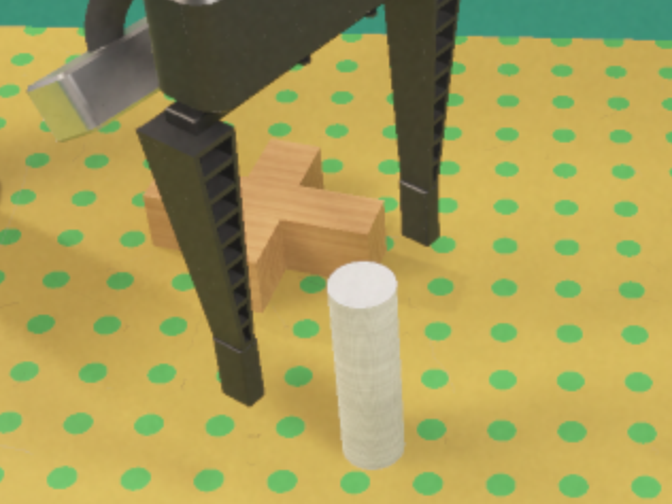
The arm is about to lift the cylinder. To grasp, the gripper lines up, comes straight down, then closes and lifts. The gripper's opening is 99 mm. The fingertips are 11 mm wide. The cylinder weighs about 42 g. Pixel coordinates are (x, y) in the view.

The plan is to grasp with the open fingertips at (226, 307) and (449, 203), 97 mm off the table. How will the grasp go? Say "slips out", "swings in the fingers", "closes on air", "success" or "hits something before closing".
closes on air
